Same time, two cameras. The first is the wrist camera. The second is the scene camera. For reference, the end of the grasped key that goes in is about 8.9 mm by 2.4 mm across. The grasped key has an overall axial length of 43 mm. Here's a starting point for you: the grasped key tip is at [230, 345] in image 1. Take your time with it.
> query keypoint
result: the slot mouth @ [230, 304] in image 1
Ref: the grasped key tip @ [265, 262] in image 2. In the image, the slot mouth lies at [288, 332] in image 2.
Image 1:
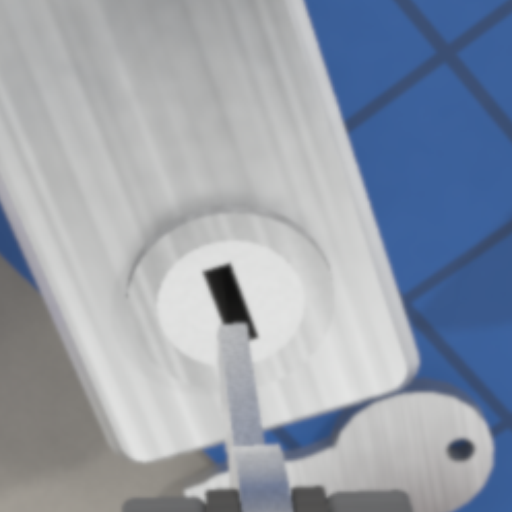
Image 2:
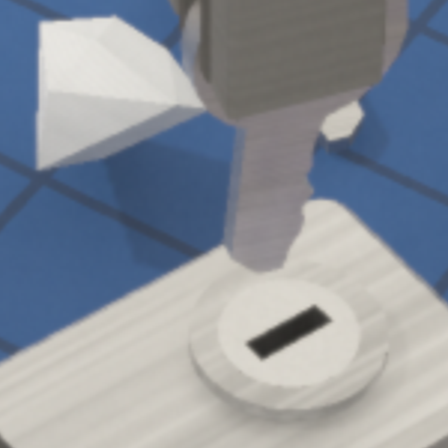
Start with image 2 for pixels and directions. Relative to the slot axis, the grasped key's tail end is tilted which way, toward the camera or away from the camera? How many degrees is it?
away, 2°
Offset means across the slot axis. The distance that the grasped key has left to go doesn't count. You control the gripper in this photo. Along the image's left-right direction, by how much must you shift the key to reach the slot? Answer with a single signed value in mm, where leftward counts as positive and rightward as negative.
-3 mm
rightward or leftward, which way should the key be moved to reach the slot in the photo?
rightward
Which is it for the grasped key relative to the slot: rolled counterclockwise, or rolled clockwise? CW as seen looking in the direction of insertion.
clockwise
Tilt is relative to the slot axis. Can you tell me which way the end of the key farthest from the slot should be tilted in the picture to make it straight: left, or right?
Left
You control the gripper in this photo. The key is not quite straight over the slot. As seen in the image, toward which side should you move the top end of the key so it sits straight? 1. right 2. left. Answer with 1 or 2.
2
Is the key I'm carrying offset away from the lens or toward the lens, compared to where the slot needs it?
It's offset toward the lens.
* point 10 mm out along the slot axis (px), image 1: [237, 360]
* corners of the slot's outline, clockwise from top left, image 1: [201, 270], [230, 261], [259, 337], [231, 346]
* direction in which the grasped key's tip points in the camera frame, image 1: [-0.03, -0.46, 0.89]
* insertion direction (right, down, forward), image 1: [-0.01, -0.42, 0.91]
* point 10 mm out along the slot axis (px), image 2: [294, 268]
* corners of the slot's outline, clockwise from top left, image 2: [244, 343], [315, 304], [333, 321], [261, 361]
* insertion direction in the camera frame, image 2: [-0.07, 0.69, 0.72]
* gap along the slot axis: 13 mm
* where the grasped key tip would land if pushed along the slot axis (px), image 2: [259, 346]
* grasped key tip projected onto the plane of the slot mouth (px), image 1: [222, 274]
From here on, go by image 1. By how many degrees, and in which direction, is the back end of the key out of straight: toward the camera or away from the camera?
3°, away from the camera
